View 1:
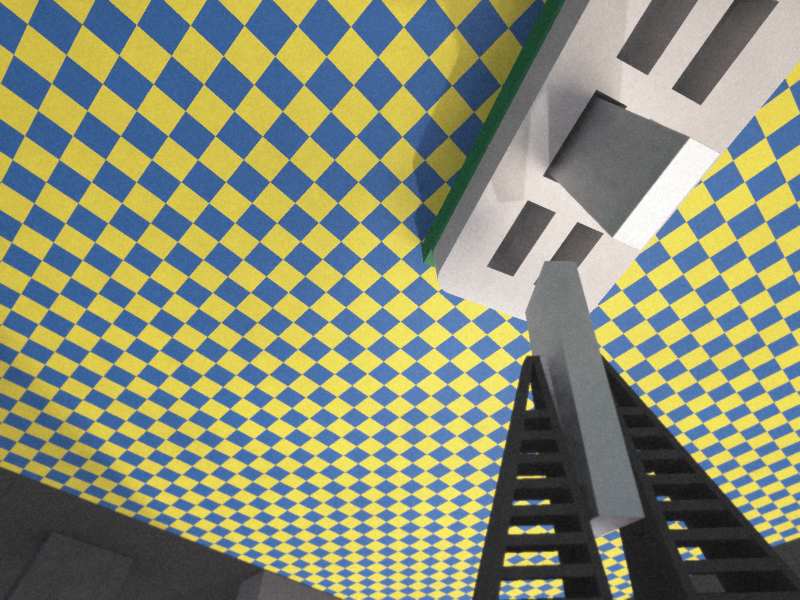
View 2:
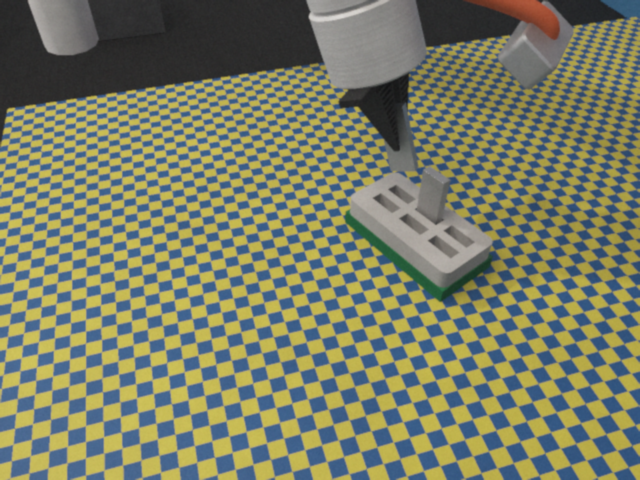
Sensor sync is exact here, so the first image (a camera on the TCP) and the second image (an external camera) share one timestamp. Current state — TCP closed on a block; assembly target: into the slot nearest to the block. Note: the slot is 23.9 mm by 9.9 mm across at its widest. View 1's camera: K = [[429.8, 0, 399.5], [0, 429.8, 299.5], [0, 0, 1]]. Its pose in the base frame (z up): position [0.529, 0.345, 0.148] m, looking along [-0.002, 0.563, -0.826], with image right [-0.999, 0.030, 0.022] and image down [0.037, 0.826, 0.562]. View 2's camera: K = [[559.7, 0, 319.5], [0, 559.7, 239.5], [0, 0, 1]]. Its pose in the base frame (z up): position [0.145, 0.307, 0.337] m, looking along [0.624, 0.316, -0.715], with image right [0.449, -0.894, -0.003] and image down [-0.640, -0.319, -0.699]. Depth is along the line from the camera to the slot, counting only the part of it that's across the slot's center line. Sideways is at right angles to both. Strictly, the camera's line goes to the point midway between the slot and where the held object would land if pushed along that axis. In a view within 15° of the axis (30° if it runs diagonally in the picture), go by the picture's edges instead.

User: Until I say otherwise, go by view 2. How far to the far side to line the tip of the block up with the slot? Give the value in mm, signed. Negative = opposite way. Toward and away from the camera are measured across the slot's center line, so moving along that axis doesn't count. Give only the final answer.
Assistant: 0.3
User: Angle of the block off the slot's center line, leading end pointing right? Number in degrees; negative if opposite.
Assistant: 17.5
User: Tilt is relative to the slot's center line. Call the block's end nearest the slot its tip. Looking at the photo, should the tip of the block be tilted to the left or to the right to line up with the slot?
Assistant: To the left.
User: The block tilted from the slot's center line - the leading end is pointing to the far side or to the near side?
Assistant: Near side
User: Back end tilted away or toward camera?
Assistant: away
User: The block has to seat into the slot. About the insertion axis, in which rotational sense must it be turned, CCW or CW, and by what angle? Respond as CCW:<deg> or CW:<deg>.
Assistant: CW:24.2
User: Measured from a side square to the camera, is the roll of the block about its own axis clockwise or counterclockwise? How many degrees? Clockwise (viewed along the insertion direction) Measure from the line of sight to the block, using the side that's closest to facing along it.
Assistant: 27.5° clockwise
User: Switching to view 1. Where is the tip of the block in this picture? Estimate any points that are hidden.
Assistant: (548, 288)
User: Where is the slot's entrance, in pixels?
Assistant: (520, 240)
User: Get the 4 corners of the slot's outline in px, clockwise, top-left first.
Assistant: (527, 200), (556, 212), (513, 276), (486, 266)
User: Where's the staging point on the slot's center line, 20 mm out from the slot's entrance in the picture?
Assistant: (538, 274)
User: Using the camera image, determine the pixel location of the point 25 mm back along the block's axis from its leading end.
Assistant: (567, 378)
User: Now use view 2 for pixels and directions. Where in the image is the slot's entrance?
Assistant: (401, 194)
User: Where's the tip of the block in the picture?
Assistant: (404, 169)
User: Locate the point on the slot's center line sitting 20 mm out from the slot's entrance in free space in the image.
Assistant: (404, 175)
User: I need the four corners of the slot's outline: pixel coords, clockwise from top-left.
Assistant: (387, 189), (396, 184), (416, 199), (407, 204)
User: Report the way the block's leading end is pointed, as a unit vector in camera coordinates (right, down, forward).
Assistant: [0.27, 0.81, 0.52]
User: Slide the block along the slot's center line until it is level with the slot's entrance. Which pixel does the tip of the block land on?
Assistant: (401, 194)
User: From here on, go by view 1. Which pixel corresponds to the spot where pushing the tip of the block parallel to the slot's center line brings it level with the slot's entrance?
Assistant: (521, 241)
